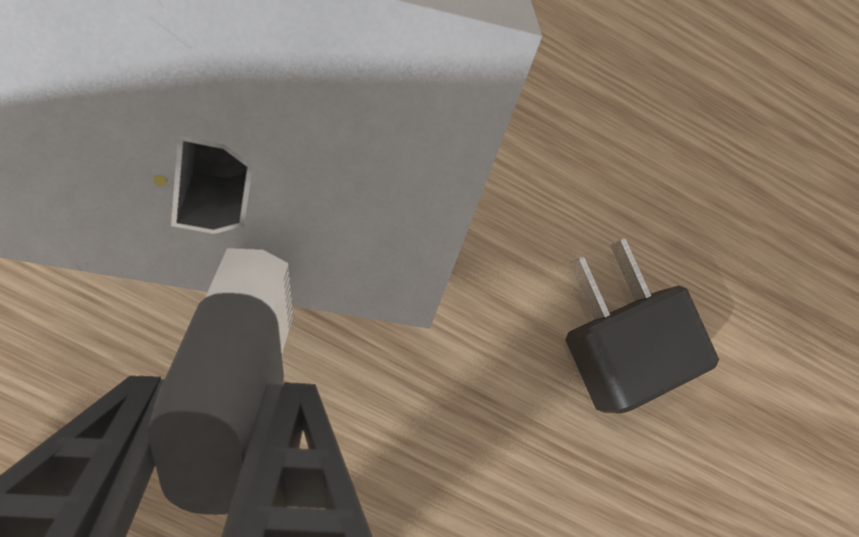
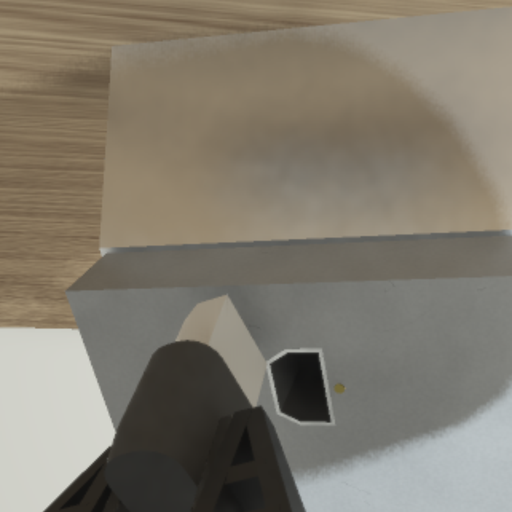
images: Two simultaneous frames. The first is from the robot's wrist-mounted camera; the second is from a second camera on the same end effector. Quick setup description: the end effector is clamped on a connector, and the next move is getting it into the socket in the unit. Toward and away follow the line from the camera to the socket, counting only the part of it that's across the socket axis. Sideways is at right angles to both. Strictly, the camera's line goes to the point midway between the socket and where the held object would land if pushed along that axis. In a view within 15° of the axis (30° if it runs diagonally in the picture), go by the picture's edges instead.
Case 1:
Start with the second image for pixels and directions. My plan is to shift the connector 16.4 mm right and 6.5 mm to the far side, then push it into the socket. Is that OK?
No. Swing the connector's rear end 8 degrees left, pivoting on its leading end. Twist it 14 degrees clockwise, as seen from its rear end. Then make that move, and slide it straight in.
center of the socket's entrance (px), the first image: (211, 189)
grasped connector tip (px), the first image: (261, 288)
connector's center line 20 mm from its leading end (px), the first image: (232, 370)
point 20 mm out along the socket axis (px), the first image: (186, 275)
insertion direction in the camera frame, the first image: [-0.03, -0.66, 0.75]
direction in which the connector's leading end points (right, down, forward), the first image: [0.04, -0.57, 0.82]
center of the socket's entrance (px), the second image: (299, 388)
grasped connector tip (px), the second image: (223, 336)
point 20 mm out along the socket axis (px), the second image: (270, 458)
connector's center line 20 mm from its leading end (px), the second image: (196, 413)
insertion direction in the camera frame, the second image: [0.15, -0.50, 0.85]
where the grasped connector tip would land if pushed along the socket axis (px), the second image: (232, 322)
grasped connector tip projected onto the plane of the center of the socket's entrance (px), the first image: (265, 269)
